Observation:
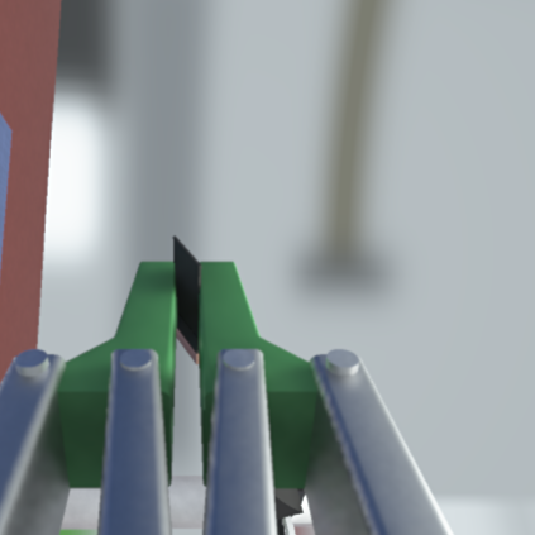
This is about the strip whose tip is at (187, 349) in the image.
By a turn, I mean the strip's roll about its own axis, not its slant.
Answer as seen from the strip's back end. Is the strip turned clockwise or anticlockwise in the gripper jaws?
Anticlockwise
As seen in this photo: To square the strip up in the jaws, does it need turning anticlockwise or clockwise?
Clockwise
